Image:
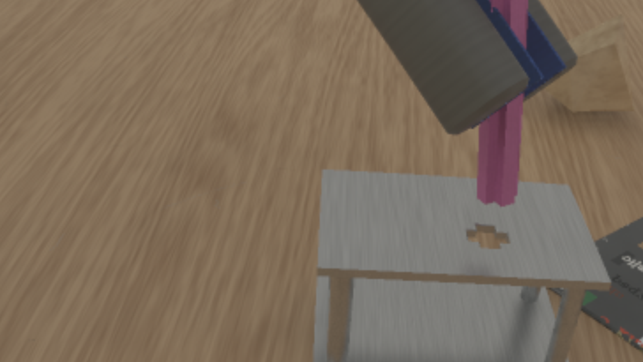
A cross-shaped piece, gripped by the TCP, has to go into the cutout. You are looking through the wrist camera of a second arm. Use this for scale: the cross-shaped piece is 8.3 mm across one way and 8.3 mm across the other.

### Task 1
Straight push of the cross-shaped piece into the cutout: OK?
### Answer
Not yet. Tilt the cross-shaped piece's top 6.1° to the right, pivoting on its tip. Twist it 25.4° clockwise, as seen from its top. Move the cross-shaped piece 1.4 mm away from the viewer. Then slide it straight in.
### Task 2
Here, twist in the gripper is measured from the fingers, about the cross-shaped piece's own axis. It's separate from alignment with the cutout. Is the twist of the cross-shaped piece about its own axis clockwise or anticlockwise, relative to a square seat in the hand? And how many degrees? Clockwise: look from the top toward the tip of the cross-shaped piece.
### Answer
26.7° clockwise
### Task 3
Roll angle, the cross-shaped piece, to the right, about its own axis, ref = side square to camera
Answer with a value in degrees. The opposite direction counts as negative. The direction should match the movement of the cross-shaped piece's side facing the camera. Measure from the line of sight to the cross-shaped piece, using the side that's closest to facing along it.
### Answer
35.8
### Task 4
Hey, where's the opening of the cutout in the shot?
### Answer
(488, 236)
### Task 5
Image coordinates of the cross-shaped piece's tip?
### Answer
(496, 196)
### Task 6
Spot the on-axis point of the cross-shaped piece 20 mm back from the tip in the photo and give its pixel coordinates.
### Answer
(501, 111)
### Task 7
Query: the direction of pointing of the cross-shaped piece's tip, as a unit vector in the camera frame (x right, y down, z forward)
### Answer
[0.05, 0.80, 0.60]
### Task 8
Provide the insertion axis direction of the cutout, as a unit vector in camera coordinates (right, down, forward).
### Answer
[-0.06, 0.80, 0.60]
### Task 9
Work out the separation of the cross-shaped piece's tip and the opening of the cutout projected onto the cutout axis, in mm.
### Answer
11.1
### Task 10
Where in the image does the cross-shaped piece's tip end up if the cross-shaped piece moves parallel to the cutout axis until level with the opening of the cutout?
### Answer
(489, 239)
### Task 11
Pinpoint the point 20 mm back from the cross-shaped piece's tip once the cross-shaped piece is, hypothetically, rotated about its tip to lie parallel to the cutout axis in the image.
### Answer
(511, 111)
